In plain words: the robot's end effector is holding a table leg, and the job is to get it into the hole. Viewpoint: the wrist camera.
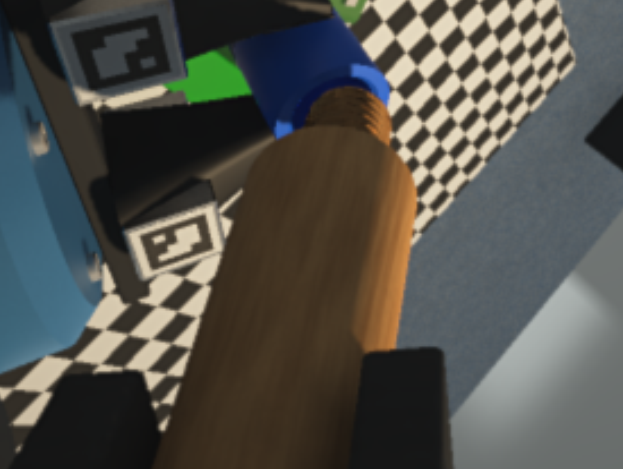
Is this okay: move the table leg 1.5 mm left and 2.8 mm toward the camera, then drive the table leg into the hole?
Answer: Not yet. That move goes the wrong way. Tilt the table leg's rear end 21 degrees right and 28 degrees away from the camera, pivoting on its tip. Shift the table leg 1.5 mm left and 2.8 mm away from the camera. Then guide it straight in.
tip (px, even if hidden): x=349, y=122
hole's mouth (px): x=335, y=113
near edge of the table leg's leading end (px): x=337, y=88
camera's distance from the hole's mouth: 14.5 cm
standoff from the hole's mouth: 6.2 mm
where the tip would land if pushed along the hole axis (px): x=336, y=101
